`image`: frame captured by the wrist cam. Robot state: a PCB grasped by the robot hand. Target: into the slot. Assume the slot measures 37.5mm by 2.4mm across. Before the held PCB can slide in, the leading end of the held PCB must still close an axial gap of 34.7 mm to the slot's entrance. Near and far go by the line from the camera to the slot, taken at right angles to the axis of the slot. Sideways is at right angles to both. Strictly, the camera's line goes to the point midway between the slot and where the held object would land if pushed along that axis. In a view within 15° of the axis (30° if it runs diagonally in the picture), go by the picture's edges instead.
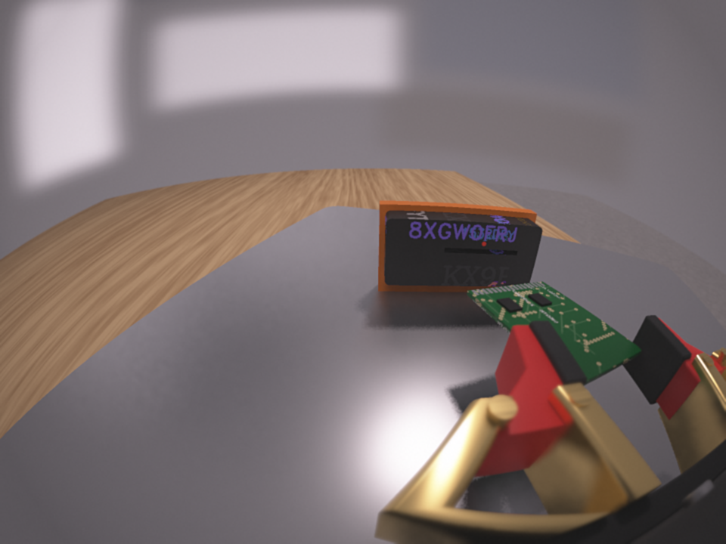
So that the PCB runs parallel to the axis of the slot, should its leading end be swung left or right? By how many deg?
14 degrees right

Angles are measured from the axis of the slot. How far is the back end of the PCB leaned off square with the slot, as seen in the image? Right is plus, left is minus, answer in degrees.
14°

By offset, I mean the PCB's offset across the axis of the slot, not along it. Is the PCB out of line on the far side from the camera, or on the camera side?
On the camera side, 1.5 mm.

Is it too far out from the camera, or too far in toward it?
Too far in toward the camera, 1.5 mm.
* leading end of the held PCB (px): [508, 287]
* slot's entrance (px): [482, 251]
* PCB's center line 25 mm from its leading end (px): [553, 321]
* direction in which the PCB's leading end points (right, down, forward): [-0.23, -0.39, 0.89]
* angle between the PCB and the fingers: 15 degrees
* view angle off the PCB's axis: 47 degrees
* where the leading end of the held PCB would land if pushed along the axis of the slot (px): [480, 249]
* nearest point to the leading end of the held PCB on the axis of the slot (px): [510, 289]
